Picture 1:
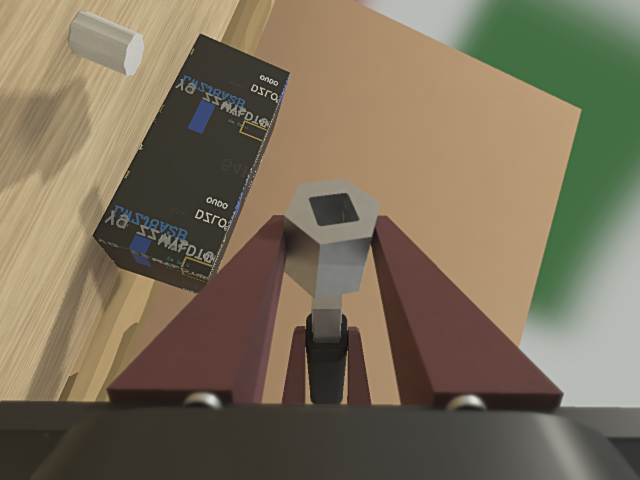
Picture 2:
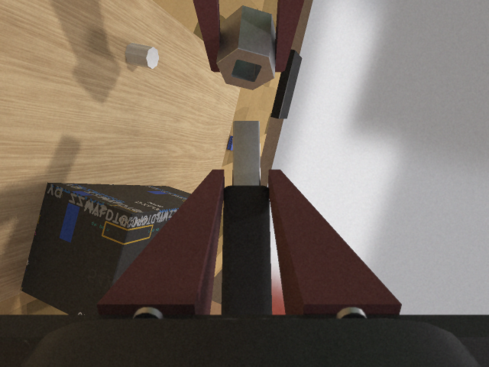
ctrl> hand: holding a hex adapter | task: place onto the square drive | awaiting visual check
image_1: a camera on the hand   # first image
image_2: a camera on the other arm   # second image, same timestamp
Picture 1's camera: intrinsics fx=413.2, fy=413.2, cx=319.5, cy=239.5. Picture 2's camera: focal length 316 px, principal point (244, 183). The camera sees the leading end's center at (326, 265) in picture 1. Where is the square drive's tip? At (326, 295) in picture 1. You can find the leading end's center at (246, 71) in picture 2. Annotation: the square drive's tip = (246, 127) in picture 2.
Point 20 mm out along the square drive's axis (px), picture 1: (326, 268)
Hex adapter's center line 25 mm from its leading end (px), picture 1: (332, 215)
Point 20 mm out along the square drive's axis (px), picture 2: (246, 91)
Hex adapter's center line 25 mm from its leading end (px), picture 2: (249, 34)
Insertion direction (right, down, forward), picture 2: [0.00, 0.96, -0.29]
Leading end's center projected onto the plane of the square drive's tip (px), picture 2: (246, 122)
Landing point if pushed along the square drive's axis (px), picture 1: (326, 305)
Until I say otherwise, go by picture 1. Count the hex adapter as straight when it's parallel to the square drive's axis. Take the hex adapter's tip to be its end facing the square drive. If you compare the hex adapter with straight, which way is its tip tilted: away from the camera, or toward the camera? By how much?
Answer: Toward the camera, 4 degrees
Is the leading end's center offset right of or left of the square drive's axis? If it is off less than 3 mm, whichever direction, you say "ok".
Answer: ok
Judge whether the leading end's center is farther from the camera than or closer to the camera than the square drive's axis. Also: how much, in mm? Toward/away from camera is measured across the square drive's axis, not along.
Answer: Closer, 4.6 mm
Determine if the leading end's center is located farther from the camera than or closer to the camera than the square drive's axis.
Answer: Closer
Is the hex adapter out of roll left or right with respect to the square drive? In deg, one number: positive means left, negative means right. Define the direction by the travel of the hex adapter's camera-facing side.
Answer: -15
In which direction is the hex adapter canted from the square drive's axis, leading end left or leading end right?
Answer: Left
